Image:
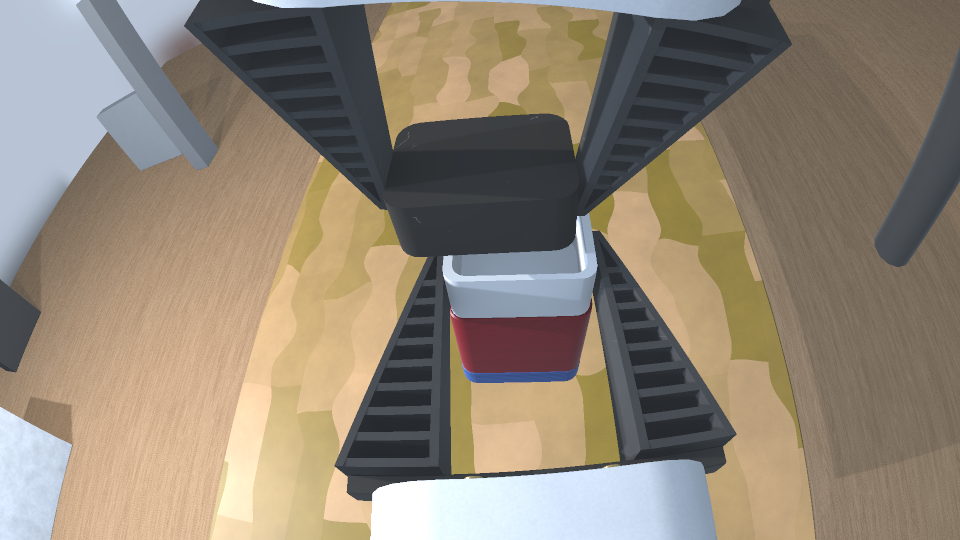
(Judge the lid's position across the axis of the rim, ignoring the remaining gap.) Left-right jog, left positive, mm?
-10 mm
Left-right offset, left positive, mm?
10 mm
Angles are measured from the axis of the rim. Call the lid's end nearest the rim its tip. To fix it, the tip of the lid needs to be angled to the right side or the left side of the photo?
It needs to be angled to the left side.
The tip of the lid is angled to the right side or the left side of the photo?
It is angled to the right side.
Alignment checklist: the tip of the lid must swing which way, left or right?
left
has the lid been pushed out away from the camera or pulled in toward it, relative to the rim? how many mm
pushed out away from the camera, 3 mm
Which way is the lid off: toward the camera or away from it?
Away from the camera, 3 mm.
